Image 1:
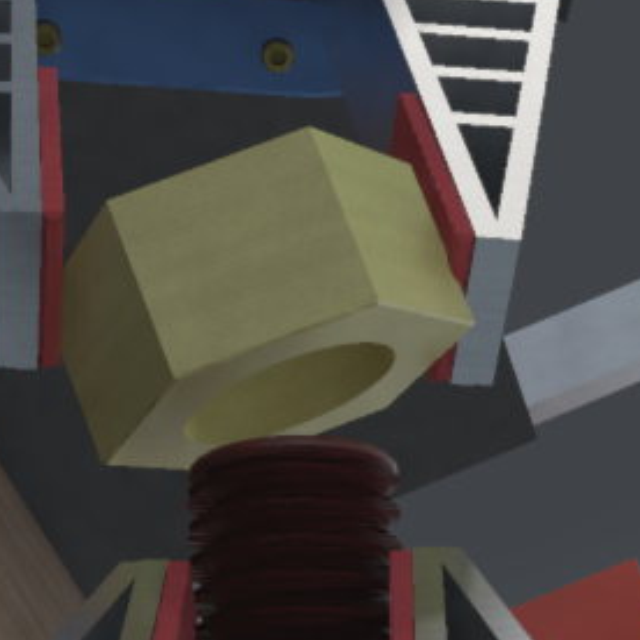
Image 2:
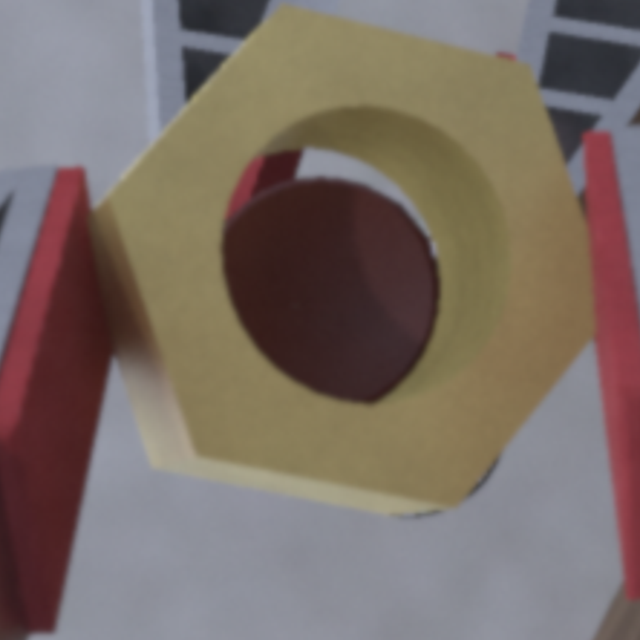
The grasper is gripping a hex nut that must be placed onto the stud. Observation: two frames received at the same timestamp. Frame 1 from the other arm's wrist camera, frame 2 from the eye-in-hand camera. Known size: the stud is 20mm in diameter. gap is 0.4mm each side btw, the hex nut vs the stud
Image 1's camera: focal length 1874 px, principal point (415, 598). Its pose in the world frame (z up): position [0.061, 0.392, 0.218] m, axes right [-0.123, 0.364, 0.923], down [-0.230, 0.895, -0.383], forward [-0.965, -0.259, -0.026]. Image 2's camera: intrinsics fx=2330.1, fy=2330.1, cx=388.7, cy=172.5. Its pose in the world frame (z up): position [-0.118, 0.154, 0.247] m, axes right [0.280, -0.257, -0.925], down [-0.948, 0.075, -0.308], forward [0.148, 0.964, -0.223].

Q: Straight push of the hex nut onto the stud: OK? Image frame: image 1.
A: No. Swing the hex nut's tail end 19.0° right and 2.3° away from the camera, pivoting on its leading end. Then slide it straight on.
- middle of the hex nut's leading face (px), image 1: (290, 395)
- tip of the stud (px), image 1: (292, 466)
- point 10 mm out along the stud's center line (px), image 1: (289, 364)
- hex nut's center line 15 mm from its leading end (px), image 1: (234, 251)
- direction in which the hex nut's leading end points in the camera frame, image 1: [0.36, 0.92, -0.17]
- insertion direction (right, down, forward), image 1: [0.04, 0.97, -0.24]
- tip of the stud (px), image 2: (318, 294)
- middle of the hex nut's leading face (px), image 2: (310, 283)
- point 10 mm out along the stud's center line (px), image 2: (306, 278)
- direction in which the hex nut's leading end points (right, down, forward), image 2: [-0.27, 0.17, 0.95]
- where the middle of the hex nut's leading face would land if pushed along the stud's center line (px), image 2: (318, 294)
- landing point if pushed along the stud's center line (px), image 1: (292, 466)
